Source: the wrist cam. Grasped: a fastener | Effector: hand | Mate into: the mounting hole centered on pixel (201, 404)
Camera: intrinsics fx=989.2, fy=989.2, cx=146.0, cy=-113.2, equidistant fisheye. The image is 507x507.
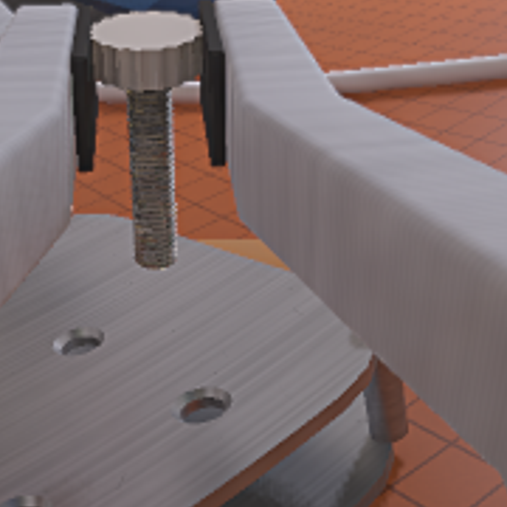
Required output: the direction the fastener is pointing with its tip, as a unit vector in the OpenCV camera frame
[0.04, 0.98, 0.20]
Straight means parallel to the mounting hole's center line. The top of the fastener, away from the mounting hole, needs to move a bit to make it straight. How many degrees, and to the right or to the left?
9° to the left
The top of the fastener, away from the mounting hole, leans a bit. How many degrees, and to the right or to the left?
9° to the right
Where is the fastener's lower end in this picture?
[155, 259]
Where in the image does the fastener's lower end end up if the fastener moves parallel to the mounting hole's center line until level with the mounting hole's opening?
[181, 363]
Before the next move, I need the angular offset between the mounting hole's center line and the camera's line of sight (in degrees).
54°
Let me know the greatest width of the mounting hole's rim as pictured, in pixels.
47 px
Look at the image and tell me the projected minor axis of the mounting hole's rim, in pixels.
26 px
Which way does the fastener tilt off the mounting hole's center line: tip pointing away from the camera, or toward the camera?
Away
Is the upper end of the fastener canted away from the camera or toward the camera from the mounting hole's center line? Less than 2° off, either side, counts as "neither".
Toward
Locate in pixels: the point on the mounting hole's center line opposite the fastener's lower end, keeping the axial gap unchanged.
[174, 296]
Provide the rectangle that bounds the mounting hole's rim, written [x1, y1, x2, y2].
[178, 391, 224, 418]
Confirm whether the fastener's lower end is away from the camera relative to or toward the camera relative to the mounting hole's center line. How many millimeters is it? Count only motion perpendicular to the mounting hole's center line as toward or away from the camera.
Away, 10 mm
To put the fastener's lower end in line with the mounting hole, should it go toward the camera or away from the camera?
Toward
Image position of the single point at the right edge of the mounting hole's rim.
[223, 399]
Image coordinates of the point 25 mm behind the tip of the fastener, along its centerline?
[147, 57]
